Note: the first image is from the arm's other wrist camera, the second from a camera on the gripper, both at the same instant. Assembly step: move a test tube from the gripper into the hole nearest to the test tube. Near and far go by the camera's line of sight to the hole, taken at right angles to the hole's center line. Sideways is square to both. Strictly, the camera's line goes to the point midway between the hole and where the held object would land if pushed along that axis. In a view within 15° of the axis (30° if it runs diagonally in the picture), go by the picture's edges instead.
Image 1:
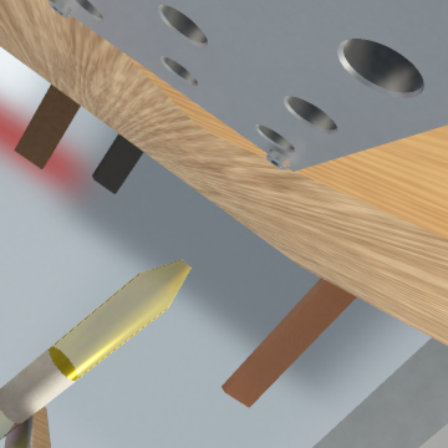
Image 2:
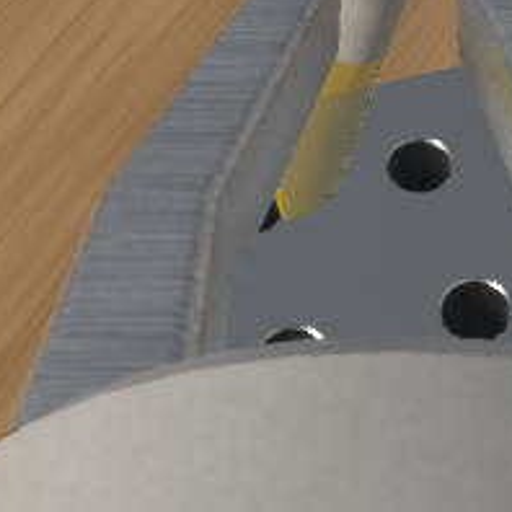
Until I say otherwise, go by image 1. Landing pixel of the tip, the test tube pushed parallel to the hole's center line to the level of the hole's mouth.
[304, 112]
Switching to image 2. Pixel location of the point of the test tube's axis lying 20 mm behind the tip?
[326, 104]
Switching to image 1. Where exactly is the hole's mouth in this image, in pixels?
[309, 115]
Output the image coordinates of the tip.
[187, 263]
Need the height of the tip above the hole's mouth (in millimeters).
30
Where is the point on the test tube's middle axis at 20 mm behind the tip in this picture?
[106, 329]
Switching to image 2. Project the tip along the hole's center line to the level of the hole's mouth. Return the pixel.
[298, 355]
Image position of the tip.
[289, 214]
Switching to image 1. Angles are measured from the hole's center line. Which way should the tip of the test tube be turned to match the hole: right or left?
Left
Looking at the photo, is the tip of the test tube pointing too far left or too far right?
It's pointing too far right.
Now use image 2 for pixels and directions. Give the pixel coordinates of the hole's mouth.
[292, 358]
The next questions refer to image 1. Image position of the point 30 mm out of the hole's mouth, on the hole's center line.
[191, 265]
